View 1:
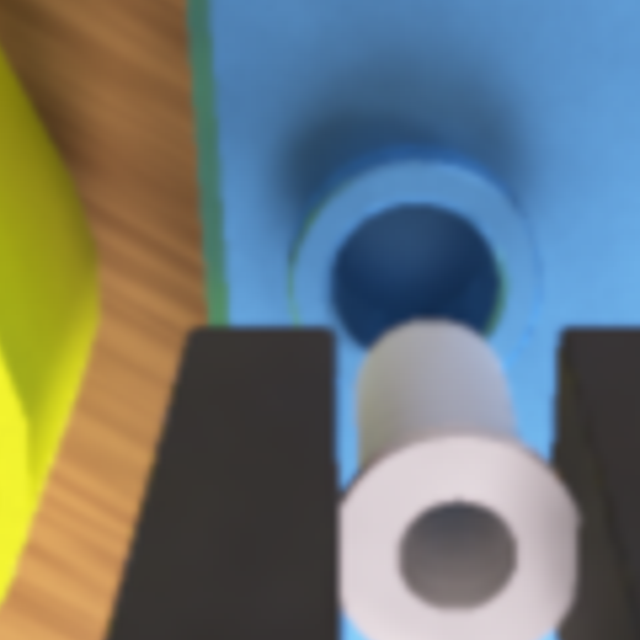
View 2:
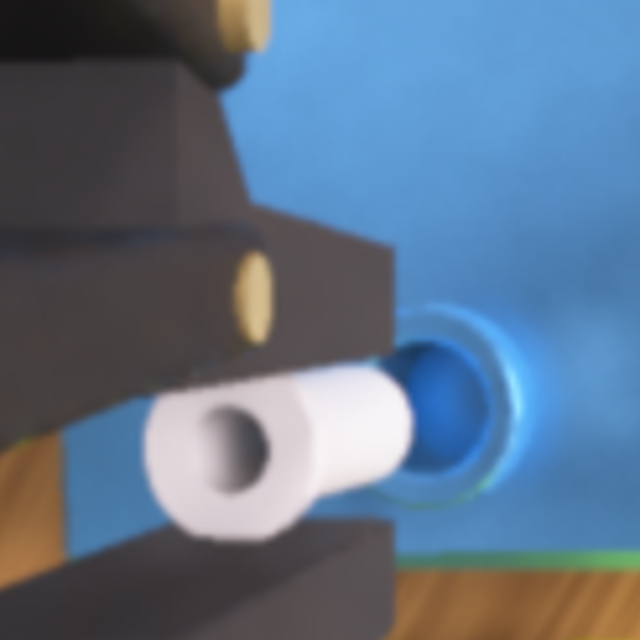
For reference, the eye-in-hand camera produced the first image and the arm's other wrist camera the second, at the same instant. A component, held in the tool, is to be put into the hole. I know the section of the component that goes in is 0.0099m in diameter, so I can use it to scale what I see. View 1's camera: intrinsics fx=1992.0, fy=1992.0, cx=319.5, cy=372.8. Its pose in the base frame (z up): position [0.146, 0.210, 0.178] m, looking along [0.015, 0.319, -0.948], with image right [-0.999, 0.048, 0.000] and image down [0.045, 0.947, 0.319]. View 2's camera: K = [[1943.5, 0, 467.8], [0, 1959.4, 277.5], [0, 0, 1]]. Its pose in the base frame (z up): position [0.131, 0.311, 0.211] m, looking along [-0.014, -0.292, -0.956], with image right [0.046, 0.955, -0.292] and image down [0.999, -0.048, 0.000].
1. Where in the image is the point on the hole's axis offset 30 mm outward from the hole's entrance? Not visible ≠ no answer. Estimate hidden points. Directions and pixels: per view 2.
[305, 432]
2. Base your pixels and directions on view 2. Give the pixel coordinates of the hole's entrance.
[422, 408]
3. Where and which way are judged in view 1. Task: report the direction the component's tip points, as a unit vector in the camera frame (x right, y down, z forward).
[0.00, -0.32, 0.95]
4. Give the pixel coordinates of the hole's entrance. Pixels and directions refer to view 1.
[415, 287]
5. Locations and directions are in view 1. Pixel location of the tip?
[430, 394]
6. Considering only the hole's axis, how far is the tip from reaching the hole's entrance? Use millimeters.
21.4 mm
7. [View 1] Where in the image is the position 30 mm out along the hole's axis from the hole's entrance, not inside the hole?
[437, 424]
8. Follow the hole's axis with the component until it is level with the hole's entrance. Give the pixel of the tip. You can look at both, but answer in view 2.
[432, 408]
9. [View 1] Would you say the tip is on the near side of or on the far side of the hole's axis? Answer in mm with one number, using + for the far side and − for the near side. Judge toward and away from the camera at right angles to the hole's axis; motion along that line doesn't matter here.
1.0
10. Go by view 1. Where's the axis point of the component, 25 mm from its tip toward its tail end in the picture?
[456, 549]
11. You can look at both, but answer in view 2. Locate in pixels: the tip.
[354, 424]
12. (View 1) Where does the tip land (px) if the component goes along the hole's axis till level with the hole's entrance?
[415, 300]
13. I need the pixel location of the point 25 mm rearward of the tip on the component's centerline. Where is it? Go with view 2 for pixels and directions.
[234, 448]
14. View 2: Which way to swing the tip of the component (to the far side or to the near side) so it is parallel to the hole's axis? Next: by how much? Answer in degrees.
0°
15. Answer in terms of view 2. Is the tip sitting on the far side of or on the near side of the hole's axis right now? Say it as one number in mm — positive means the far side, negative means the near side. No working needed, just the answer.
-1.0
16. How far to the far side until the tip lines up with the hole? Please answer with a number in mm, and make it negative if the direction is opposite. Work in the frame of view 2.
1.0
